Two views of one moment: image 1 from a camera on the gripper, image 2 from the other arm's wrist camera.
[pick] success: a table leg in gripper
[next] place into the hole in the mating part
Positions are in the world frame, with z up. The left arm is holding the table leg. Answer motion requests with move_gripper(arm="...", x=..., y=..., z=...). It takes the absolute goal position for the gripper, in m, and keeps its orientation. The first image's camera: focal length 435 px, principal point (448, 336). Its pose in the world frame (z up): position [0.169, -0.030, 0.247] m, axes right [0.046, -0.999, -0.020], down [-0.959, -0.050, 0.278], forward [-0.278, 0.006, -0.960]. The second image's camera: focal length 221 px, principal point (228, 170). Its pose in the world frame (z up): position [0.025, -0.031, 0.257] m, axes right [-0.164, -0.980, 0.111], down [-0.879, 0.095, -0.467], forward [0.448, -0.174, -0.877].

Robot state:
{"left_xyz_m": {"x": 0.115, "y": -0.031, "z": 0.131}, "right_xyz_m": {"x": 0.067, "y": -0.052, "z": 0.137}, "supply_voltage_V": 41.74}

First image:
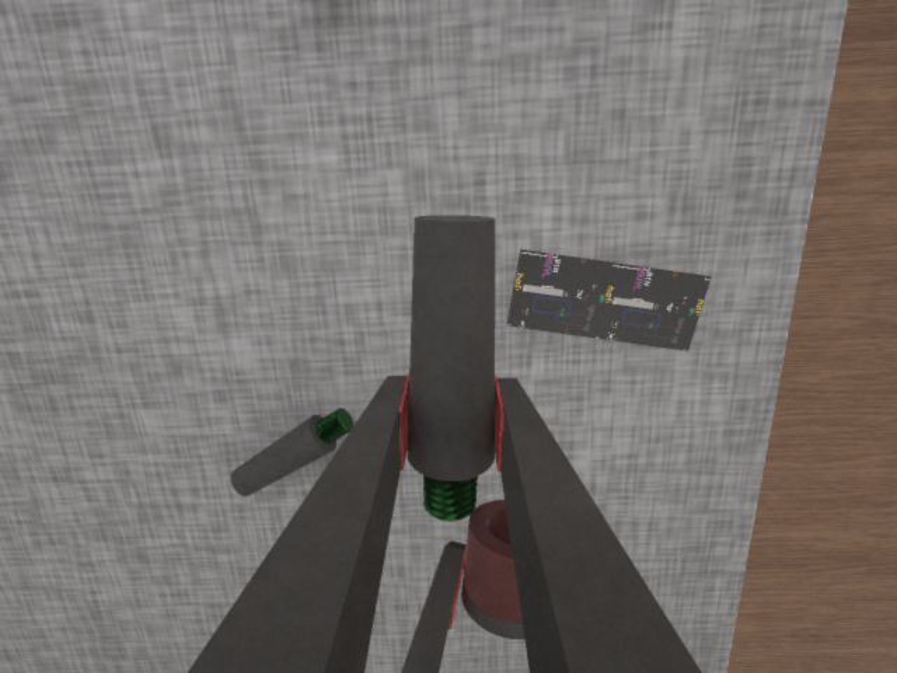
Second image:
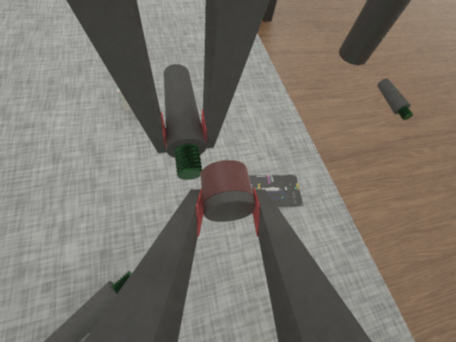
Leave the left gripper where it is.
move_gripper(arm="left", x=0.115, y=-0.031, z=0.131)
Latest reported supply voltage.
41.74 V
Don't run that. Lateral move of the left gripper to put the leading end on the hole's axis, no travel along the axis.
move_gripper(arm="left", x=0.115, y=-0.051, z=0.135)
